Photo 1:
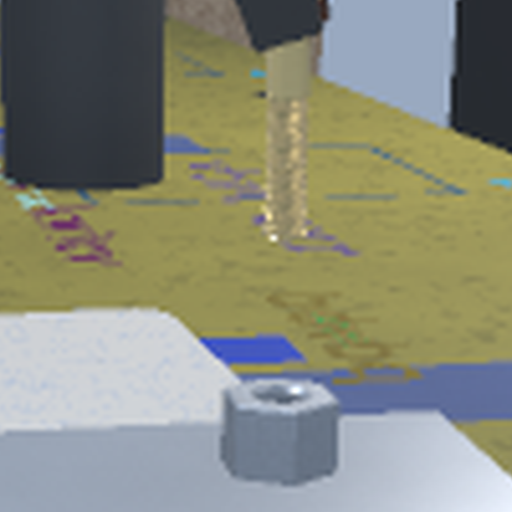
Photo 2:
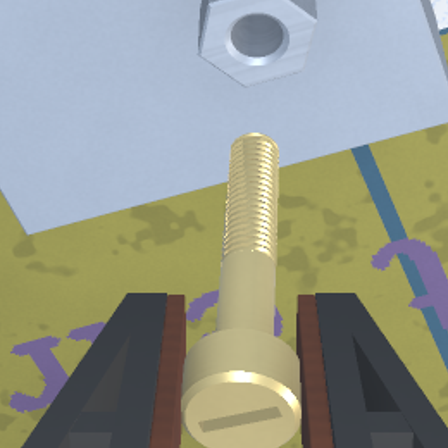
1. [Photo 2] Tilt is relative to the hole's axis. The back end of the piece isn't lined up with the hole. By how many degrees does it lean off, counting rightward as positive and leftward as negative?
-3°
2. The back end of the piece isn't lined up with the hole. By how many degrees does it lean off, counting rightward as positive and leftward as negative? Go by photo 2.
-3°
